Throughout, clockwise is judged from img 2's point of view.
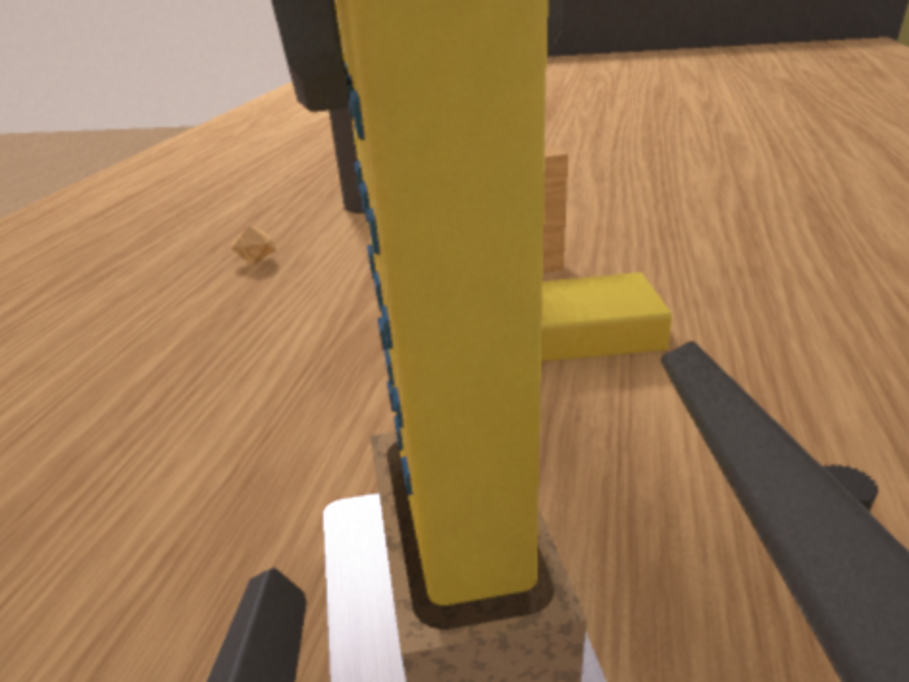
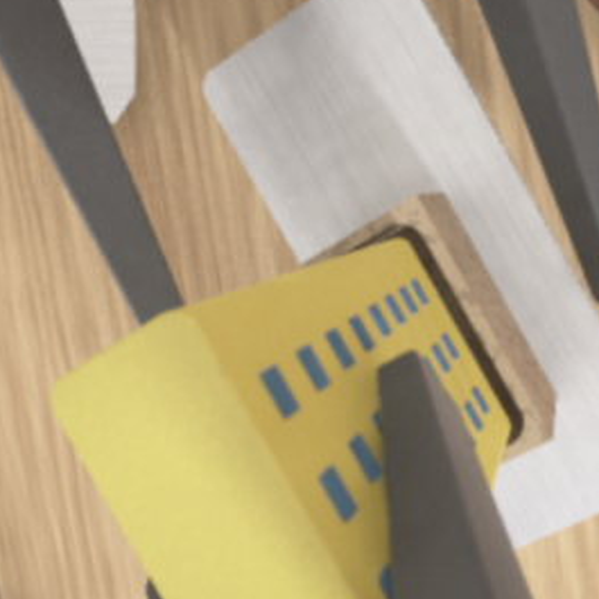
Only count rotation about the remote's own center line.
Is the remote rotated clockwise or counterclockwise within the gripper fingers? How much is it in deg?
0 degrees
